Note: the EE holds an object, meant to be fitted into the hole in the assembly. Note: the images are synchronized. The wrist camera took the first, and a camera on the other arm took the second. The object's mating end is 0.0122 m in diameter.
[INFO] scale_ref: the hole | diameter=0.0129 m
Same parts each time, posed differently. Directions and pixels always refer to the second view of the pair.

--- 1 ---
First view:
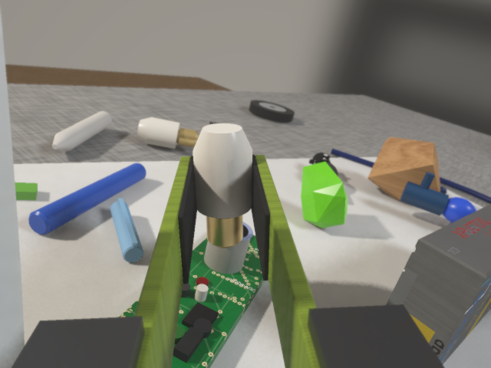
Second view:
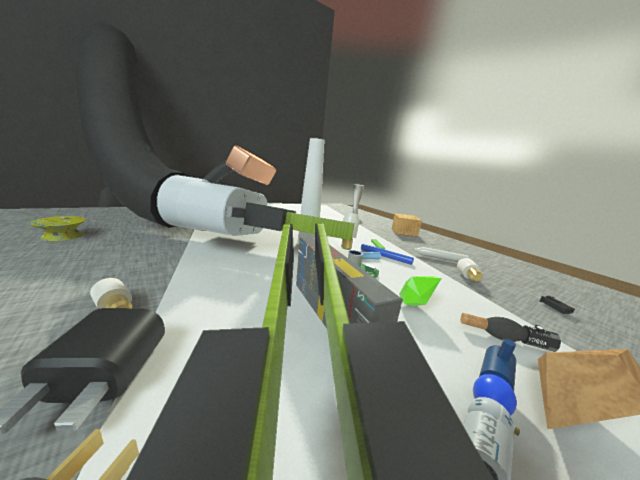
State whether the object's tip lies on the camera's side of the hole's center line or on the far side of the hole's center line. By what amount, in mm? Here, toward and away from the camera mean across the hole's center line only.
far side, 3.4 mm
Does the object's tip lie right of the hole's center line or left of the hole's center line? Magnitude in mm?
left, 11.2 mm
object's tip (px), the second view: (345, 249)

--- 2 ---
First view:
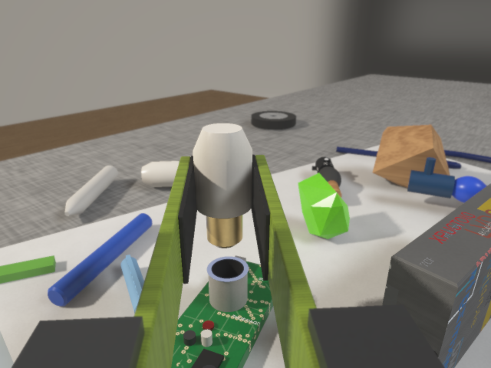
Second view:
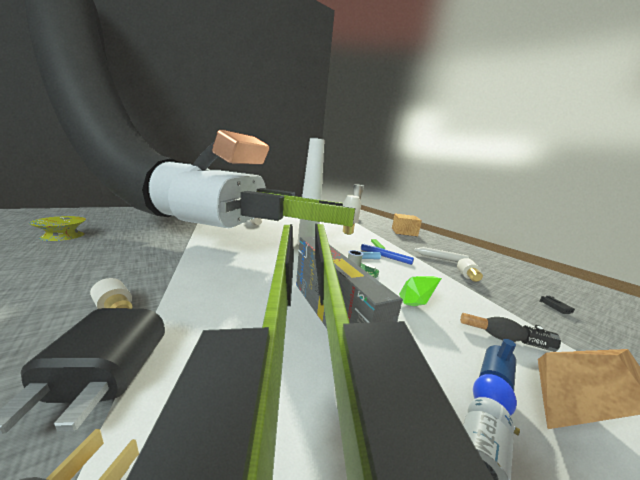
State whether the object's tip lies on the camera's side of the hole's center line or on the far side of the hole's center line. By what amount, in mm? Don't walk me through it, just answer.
far side, 1.3 mm
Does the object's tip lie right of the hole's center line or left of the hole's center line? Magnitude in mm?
left, 11.5 mm
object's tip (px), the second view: (347, 233)

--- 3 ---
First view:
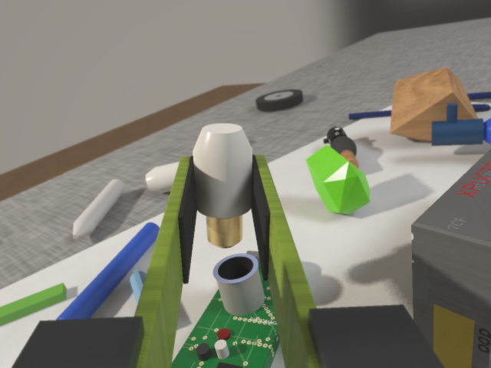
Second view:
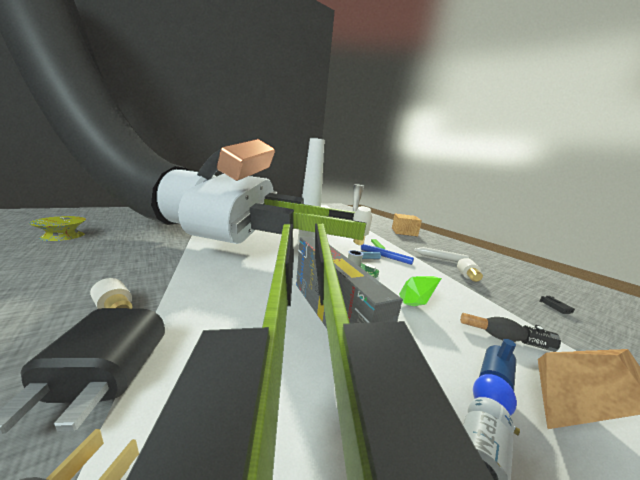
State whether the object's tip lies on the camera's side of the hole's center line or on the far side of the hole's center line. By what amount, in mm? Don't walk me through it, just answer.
far side, 1.3 mm
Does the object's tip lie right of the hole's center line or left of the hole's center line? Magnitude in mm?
right, 1.2 mm
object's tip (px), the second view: (358, 243)

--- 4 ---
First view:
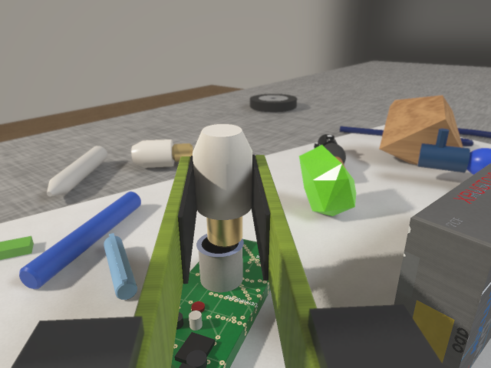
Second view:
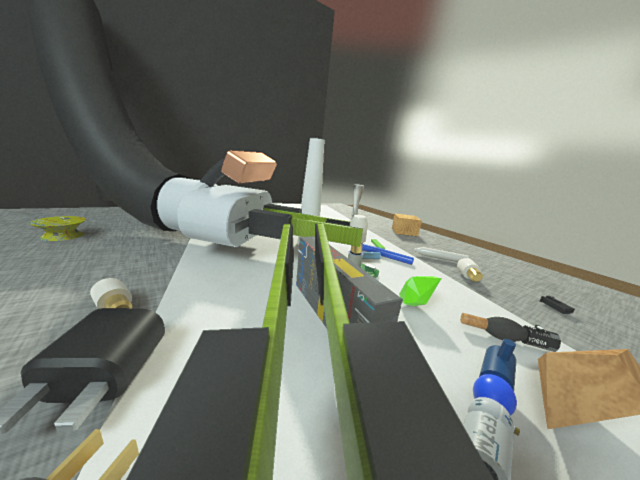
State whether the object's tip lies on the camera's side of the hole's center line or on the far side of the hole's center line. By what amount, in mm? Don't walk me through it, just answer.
camera's side, 1.8 mm
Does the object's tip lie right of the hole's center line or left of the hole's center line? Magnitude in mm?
right, 0.2 mm
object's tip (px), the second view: (356, 252)

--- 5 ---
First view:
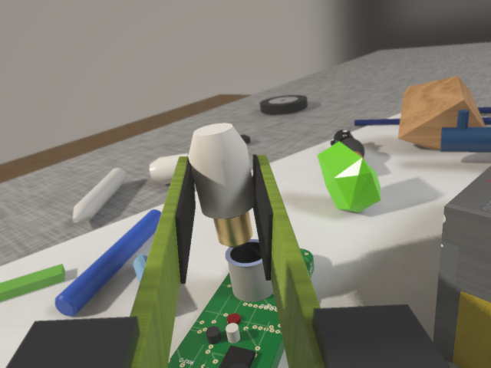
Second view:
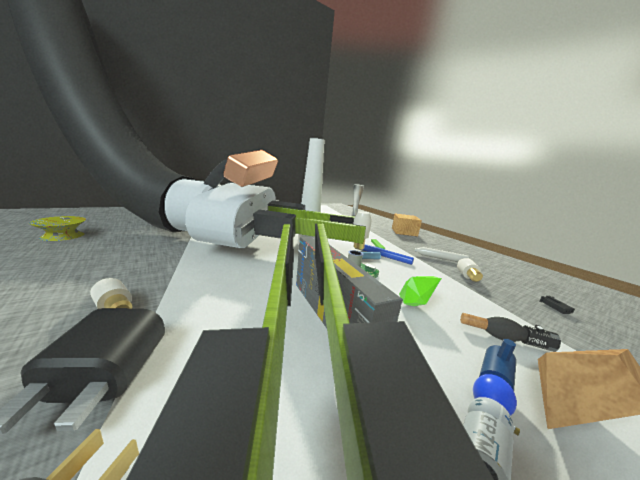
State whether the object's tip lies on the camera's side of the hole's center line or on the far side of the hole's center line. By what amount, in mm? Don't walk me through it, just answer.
far side, 3.5 mm
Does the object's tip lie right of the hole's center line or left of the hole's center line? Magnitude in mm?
right, 2.1 mm
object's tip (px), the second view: (358, 248)

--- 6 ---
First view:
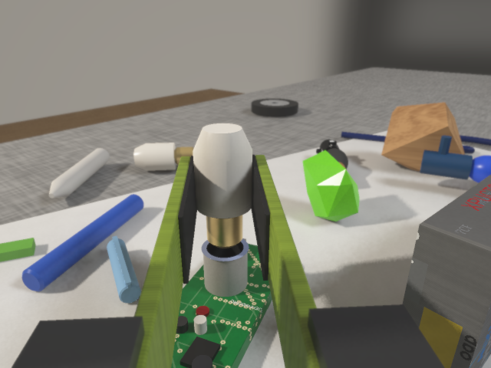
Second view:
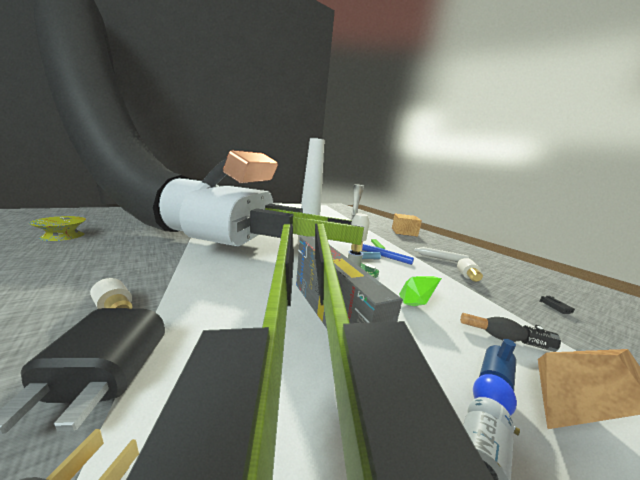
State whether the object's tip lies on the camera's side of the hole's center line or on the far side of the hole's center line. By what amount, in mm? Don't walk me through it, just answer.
0.0 mm
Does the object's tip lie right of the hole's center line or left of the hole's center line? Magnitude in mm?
0.0 mm
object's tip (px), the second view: (356, 250)
